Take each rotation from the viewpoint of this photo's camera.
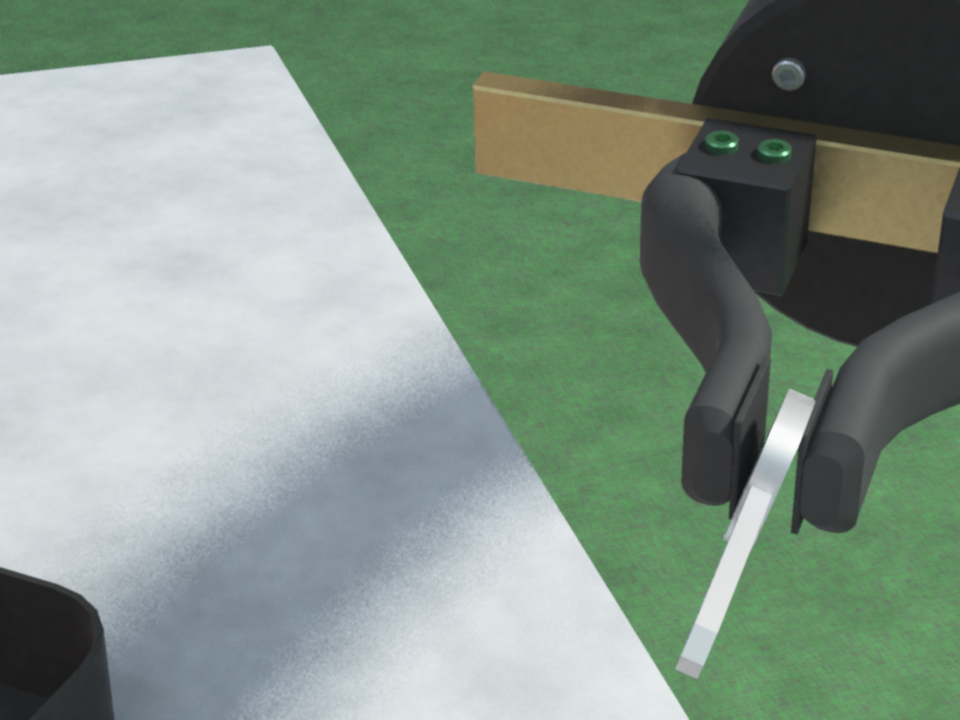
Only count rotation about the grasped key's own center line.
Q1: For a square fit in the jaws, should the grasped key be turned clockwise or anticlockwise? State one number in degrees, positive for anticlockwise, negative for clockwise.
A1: 15

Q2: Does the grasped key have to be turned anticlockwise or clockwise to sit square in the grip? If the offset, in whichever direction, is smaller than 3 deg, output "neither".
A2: anticlockwise
